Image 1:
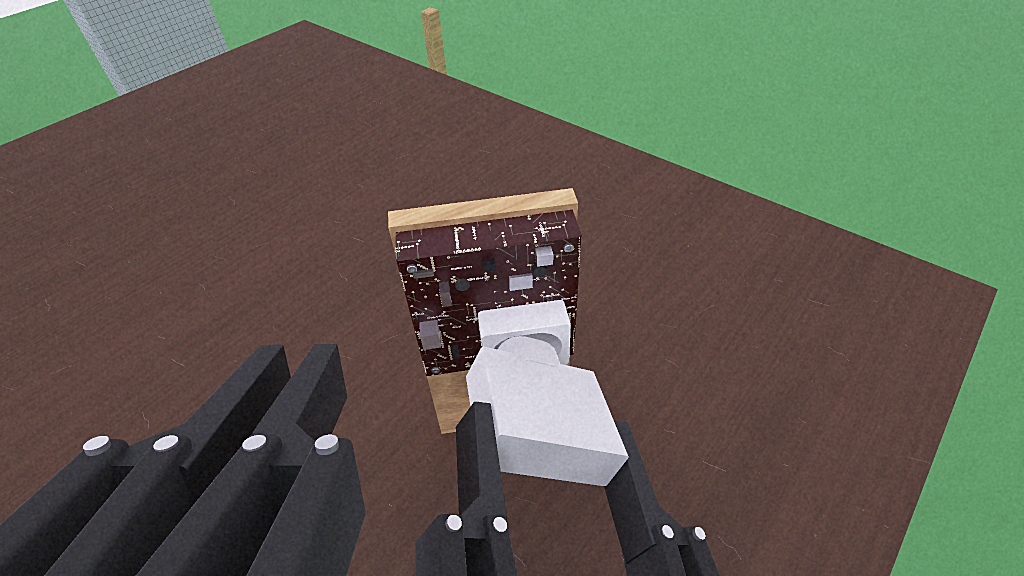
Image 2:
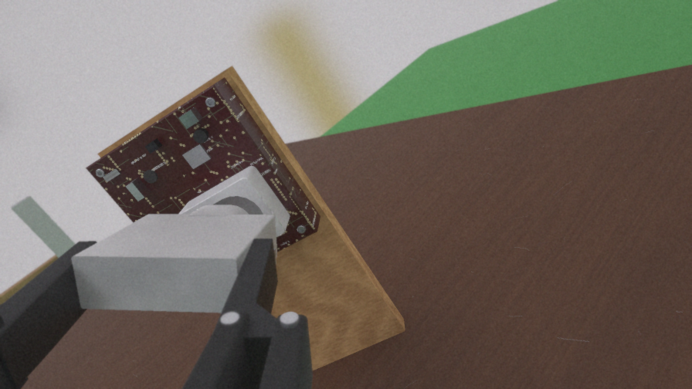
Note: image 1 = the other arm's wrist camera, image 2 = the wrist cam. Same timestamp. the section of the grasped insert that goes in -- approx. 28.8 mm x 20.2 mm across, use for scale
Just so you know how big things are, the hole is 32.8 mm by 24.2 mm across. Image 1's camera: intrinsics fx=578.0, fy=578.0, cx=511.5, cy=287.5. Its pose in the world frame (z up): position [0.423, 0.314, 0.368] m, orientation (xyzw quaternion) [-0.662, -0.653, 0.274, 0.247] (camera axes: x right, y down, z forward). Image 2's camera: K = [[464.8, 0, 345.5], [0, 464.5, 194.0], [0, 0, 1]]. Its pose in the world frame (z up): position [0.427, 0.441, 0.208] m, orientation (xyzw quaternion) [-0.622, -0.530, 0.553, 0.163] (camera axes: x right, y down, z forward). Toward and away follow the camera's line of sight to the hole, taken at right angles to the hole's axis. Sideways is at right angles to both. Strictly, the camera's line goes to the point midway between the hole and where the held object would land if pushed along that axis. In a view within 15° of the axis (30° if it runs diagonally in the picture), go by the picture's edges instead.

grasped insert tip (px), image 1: [525, 354]
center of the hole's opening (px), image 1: [527, 351]
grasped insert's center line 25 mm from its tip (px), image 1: [536, 394]
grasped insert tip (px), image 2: [223, 225]
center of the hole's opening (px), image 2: [230, 224]
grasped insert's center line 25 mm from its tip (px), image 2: [200, 245]
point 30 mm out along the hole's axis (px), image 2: [209, 261]
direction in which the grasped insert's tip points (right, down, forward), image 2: [0.11, -0.25, 0.96]
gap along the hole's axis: 3 mm
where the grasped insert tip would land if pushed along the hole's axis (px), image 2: [225, 222]
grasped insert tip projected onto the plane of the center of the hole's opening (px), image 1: [524, 348]
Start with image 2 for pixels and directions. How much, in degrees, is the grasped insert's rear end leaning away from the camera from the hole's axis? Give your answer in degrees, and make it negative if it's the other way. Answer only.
-6
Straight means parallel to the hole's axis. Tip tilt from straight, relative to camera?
6° away from the camera.
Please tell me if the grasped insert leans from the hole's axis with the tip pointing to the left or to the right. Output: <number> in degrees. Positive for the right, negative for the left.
8
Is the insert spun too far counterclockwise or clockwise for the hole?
Clockwise
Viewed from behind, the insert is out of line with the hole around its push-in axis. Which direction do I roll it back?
Counterclockwise
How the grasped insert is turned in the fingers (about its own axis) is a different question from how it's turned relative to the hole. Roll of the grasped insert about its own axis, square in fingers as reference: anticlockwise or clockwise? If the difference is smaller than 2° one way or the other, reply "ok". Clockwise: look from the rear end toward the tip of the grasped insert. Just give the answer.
ok
